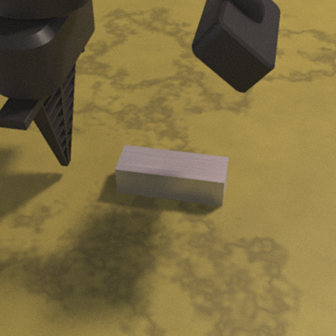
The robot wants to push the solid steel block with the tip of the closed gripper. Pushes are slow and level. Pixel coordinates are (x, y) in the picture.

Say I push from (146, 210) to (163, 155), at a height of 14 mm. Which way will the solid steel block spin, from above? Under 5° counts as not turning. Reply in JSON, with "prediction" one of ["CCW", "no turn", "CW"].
{"prediction": "CW"}
